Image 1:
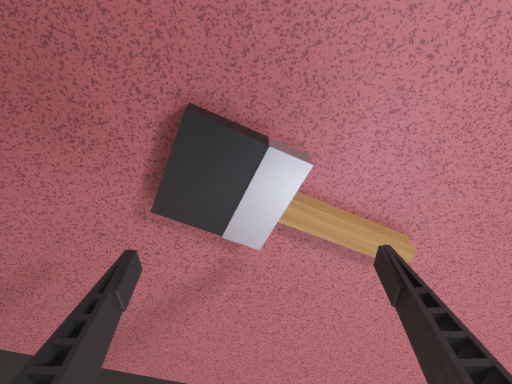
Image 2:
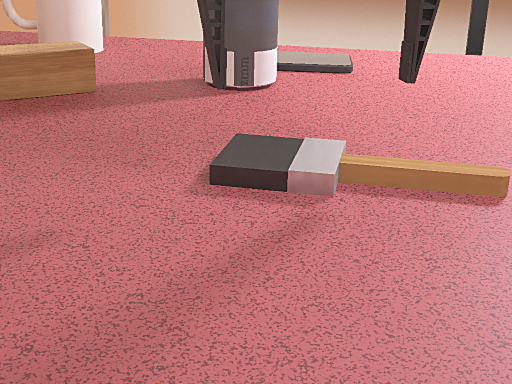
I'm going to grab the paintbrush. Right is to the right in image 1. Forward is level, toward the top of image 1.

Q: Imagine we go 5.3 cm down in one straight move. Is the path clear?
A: No
